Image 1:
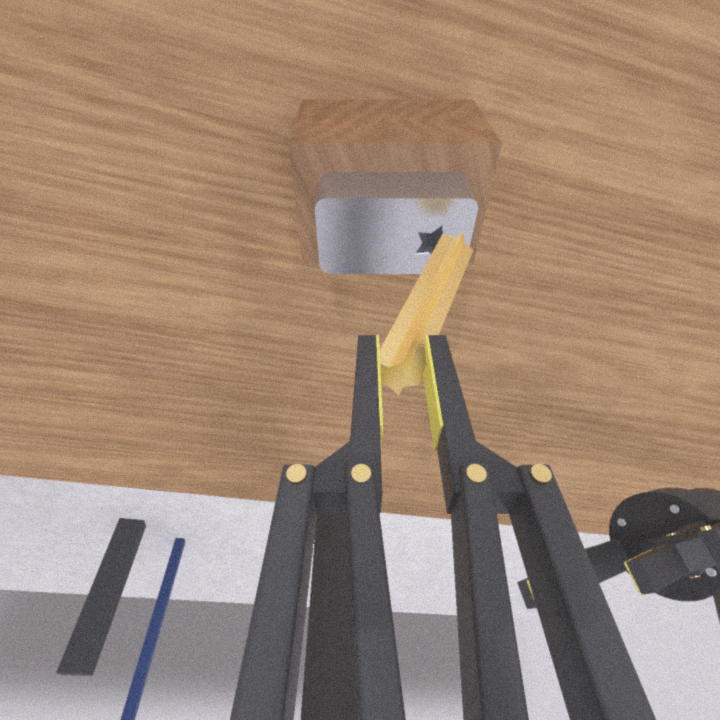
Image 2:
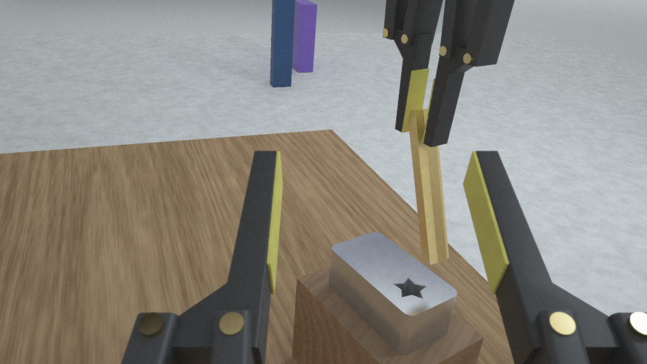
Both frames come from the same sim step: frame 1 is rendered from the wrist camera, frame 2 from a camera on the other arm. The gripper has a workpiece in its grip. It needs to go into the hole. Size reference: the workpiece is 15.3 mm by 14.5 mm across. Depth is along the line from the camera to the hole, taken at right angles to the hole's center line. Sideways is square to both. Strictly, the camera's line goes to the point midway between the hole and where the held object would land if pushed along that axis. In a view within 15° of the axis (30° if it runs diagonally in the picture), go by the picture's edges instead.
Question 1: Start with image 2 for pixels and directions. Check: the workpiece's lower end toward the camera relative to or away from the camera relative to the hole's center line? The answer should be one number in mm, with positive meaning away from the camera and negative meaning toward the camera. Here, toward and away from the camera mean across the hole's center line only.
4
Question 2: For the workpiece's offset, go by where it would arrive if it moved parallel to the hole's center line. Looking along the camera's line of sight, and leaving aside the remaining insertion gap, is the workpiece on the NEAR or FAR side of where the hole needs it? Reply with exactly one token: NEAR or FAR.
FAR
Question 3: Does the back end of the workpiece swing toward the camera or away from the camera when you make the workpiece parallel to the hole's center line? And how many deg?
Toward, 15°
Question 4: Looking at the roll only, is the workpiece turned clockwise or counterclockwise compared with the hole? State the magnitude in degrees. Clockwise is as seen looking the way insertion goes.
0°
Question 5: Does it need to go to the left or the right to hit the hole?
left
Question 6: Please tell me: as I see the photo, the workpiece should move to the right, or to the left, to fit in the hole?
To the left
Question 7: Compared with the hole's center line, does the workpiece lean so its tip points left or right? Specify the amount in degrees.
Right, 16°
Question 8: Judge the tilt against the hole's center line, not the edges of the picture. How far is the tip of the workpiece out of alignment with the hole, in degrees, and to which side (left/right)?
16 degrees, right
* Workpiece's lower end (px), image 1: (455, 246)
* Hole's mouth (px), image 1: (433, 243)
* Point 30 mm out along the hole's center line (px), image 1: (441, 279)
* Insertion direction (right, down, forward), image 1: [0.00, -0.73, 0.68]
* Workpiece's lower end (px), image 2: (436, 260)
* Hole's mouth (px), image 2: (410, 288)
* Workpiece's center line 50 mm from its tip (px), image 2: (428, 173)
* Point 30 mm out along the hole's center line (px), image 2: (418, 245)
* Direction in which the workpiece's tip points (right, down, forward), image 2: [0.13, 0.98, 0.14]
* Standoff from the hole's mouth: 20 mm
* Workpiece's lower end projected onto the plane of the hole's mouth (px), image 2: (430, 288)
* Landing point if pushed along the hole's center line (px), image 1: (448, 224)
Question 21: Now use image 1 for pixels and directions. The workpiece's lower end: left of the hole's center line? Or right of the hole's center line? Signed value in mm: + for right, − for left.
9
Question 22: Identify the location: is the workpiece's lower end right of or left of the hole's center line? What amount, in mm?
Right, 9 mm
